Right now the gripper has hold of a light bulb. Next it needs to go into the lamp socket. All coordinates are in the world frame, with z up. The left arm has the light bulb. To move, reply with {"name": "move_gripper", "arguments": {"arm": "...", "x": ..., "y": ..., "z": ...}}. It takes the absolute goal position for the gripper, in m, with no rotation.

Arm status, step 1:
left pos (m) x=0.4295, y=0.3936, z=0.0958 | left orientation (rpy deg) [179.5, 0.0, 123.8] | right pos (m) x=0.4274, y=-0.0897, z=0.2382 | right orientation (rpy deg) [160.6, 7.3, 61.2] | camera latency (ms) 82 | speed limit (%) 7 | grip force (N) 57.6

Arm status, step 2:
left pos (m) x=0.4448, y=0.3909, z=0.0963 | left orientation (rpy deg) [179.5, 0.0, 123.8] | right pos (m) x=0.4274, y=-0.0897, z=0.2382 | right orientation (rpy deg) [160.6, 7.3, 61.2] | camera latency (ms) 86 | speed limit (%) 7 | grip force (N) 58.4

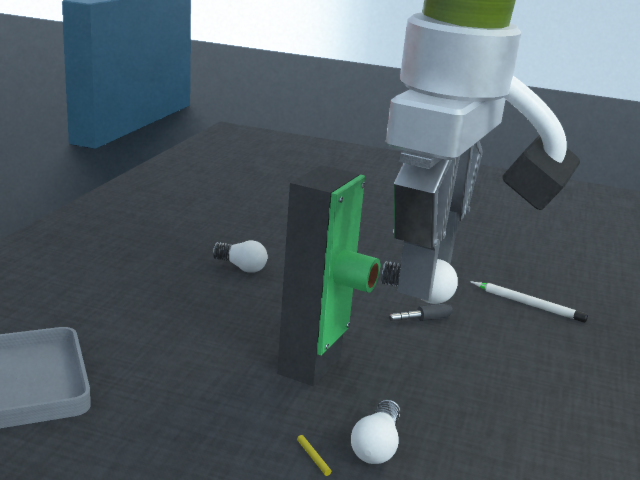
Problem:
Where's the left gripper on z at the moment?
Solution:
0.0963
